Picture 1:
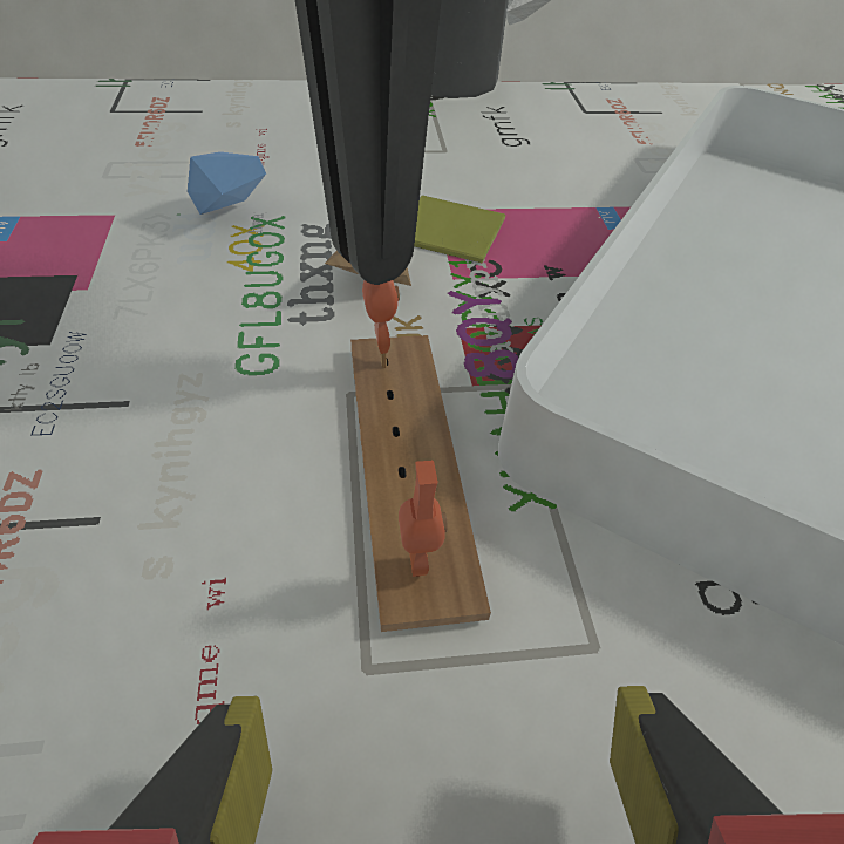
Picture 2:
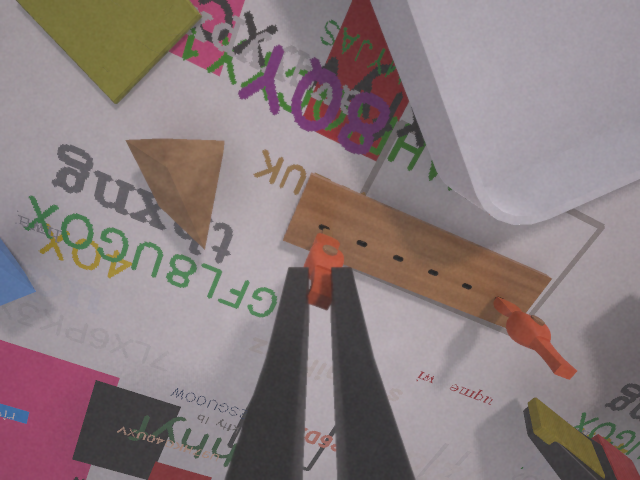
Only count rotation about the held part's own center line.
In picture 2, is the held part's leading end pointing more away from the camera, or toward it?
away
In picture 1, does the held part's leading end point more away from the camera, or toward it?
away
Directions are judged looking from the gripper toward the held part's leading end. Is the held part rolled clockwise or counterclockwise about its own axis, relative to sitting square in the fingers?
clockwise
